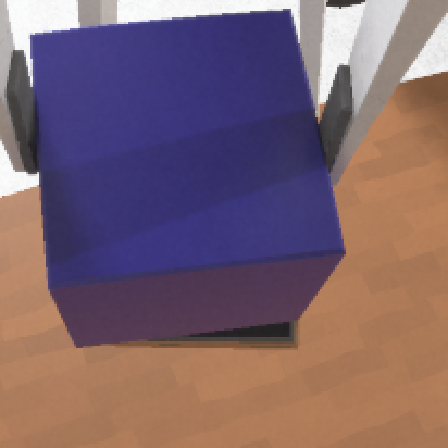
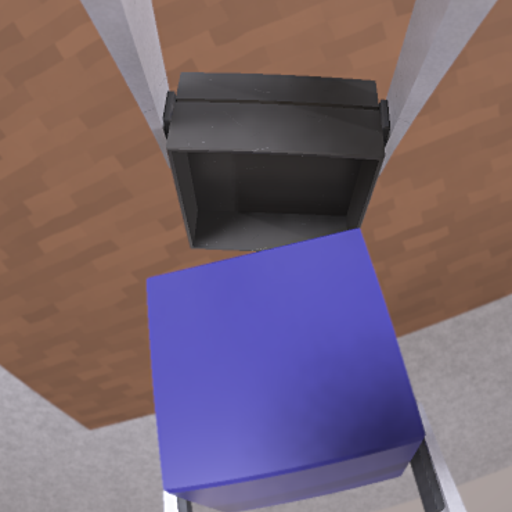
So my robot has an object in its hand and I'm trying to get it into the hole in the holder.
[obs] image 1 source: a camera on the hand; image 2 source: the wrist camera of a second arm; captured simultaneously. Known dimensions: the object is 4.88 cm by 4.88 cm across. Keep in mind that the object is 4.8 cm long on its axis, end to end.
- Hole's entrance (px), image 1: [193, 239]
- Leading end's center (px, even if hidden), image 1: [173, 230]
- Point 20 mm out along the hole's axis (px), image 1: [179, 222]
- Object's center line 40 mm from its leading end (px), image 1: [178, 153]
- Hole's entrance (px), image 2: [272, 209]
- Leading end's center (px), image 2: [268, 302]
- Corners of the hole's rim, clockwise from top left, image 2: [171, 151], [379, 160], [348, 253], [193, 247]
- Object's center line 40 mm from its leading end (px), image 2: [299, 452]
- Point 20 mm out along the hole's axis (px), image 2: [270, 276]
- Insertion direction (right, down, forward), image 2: [0.03, -0.88, 0.47]
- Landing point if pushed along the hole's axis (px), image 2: [271, 215]
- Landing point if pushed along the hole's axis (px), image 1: [192, 251]
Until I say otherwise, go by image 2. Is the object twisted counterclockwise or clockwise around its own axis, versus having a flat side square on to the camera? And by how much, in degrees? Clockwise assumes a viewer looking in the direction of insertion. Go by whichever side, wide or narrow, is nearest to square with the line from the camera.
Counterclockwise, 4°
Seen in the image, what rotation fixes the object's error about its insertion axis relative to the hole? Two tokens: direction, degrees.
clockwise 10
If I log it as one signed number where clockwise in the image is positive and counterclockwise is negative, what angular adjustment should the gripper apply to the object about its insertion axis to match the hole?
10°
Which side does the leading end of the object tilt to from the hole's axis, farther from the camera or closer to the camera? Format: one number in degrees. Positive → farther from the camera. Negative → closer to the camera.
8
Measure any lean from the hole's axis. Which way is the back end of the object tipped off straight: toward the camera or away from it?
The back end is tipped toward the camera.
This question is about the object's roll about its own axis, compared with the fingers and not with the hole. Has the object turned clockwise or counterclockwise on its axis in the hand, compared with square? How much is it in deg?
Counterclockwise, 10°
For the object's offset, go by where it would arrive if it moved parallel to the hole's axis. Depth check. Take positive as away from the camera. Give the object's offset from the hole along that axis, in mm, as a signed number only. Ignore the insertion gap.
+3.1
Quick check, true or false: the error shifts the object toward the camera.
False
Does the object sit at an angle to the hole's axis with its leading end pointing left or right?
Left
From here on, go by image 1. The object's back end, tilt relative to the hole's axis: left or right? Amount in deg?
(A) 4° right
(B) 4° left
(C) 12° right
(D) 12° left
C
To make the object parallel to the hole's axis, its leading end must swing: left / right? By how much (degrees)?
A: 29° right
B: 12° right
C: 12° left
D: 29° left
B
